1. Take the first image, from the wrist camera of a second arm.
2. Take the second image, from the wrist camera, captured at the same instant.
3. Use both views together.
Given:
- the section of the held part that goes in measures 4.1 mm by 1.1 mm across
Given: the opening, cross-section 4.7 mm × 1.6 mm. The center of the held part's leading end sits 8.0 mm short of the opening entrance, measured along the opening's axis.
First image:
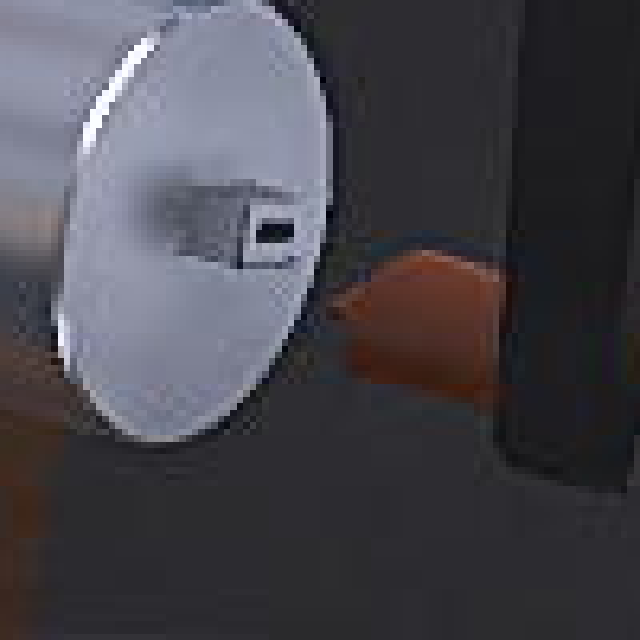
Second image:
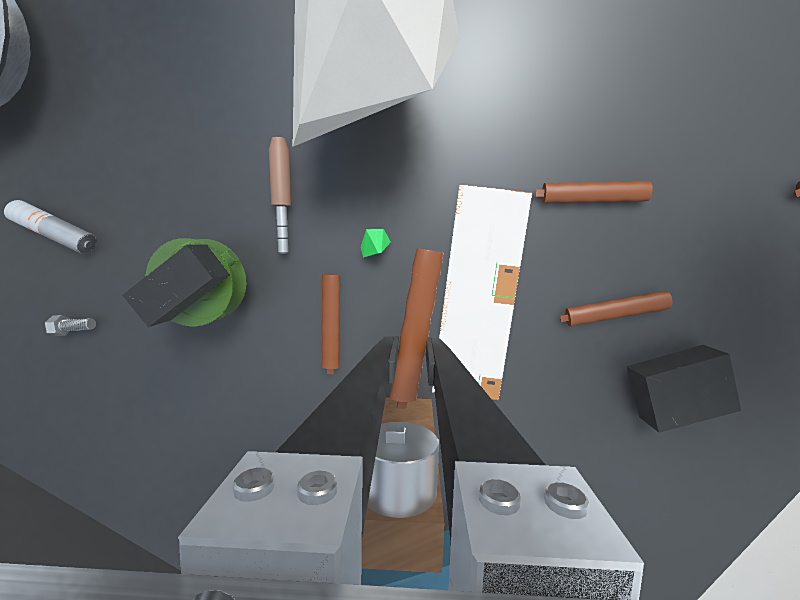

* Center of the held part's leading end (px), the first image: (345, 299)
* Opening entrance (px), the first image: (275, 232)
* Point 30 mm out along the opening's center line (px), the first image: (639, 322)
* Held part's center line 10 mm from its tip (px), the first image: (454, 330)
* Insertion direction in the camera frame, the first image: [-0.86, -0.19, 0.47]
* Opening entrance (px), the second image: (395, 429)
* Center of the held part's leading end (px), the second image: (401, 408)
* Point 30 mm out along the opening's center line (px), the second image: (397, 360)
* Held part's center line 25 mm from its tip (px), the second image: (411, 352)
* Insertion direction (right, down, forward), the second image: [-0.03, 0.99, 0.15]
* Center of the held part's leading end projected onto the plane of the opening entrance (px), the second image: (400, 425)
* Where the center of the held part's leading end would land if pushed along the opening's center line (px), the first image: (252, 276)
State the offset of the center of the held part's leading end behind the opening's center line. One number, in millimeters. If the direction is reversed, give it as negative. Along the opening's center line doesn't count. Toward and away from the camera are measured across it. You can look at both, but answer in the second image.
3.0
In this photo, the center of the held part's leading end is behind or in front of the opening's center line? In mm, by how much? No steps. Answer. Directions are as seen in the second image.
3.0 mm behind
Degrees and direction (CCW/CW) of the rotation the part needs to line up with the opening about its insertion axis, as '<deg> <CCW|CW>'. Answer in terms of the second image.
25 CW
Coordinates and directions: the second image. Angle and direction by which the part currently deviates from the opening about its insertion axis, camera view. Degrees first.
25° counterclockwise
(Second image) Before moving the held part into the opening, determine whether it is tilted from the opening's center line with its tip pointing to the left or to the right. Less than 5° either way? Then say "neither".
Left
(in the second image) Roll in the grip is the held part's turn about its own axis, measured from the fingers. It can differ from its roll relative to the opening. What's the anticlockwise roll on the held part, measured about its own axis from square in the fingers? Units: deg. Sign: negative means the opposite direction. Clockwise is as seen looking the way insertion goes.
25
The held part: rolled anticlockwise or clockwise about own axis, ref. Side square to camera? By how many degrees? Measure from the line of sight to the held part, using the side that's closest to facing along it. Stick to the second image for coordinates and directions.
Hard to tell from this view: probably between 2° anticlockwise and 50° anticlockwise. A closer look or another angle would help.
